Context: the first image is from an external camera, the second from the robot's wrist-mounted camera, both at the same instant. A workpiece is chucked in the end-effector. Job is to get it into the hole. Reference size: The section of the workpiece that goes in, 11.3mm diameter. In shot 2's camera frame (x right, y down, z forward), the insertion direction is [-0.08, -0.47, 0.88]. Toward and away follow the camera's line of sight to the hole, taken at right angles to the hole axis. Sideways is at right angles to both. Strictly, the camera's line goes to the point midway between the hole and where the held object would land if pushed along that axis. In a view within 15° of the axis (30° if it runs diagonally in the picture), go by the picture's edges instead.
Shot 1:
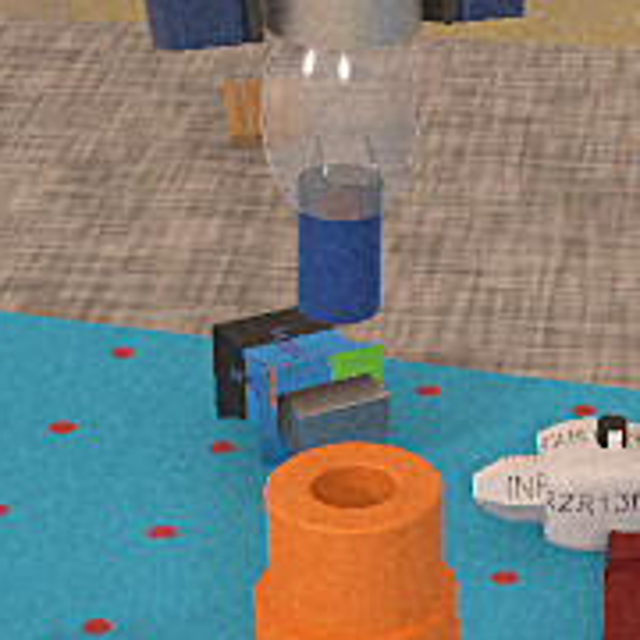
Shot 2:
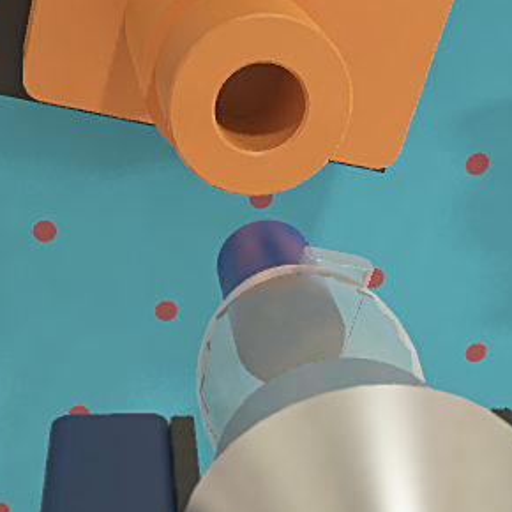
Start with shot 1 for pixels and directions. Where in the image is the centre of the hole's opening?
(354, 484)
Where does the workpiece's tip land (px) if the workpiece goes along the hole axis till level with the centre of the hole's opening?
(342, 441)
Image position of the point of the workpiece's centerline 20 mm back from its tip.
(340, 174)
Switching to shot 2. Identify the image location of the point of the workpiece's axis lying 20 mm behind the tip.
(292, 342)
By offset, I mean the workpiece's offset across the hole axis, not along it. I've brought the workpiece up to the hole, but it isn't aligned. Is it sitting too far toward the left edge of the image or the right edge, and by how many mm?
The left edge, 8.0 mm
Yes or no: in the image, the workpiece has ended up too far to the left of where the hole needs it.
Yes
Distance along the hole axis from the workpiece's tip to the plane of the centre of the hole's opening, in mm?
21.3 mm
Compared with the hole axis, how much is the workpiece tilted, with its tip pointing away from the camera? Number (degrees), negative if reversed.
+1.2
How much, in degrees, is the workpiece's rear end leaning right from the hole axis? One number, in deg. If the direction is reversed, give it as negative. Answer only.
-1.4
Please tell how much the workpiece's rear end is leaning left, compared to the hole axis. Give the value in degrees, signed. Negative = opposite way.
+1.4
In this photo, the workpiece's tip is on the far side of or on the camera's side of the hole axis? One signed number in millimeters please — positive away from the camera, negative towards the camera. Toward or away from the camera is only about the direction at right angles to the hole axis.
+9.4
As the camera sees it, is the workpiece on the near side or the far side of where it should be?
the far side
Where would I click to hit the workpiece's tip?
(263, 262)
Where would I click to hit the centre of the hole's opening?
(260, 108)
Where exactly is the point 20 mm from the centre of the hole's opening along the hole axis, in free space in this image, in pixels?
(291, 160)
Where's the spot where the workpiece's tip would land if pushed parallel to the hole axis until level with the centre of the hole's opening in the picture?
(235, 196)
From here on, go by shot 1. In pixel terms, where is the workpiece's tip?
(338, 307)
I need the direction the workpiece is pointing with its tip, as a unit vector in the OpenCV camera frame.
[-0.09, 0.88, 0.47]
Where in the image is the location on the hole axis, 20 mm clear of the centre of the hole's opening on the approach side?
(350, 356)
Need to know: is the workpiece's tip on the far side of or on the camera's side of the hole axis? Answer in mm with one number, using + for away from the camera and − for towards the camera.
+12.3
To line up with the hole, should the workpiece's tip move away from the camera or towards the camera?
Towards
